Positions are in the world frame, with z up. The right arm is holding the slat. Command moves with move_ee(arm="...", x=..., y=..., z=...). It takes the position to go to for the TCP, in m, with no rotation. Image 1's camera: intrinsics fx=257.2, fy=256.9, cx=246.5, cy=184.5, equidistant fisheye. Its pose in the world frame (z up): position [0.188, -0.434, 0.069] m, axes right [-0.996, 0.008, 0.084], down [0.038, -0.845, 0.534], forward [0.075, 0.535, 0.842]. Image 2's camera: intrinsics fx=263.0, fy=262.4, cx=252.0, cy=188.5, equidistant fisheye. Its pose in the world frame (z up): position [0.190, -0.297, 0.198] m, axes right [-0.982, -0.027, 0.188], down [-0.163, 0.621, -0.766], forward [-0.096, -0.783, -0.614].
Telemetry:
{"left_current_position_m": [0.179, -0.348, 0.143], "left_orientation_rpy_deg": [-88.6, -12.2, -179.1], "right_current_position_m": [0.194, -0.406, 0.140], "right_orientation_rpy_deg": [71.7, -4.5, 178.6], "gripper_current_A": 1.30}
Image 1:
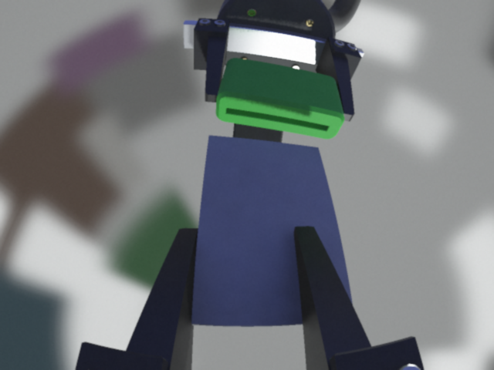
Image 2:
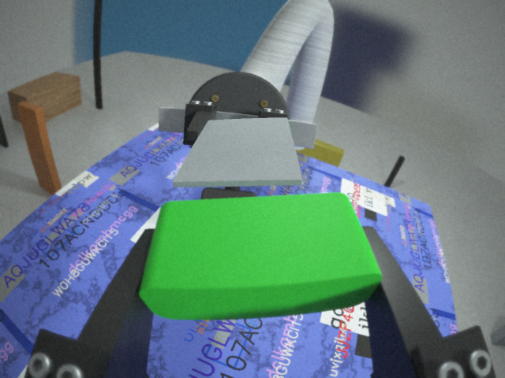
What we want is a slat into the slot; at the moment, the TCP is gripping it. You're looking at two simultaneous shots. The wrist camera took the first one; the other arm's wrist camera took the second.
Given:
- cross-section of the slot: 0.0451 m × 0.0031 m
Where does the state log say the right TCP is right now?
[0.194, -0.406, 0.140]

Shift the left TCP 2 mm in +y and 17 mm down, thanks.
move_ee(arm="left", x=0.179, y=-0.346, z=0.126)

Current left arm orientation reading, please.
[-88.6, -12.2, -179.1]

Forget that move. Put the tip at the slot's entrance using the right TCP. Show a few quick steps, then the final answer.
Now at [0.194, -0.406, 0.140]
Move by [-0.006, 0.013, 0.000]
x: 0.194 - 0.006 = 0.188
y: -0.406 + 0.013 = -0.393
z: 0.140 + 0.000 = 0.140
Answer: move_ee(arm="right", x=0.188, y=-0.393, z=0.140)
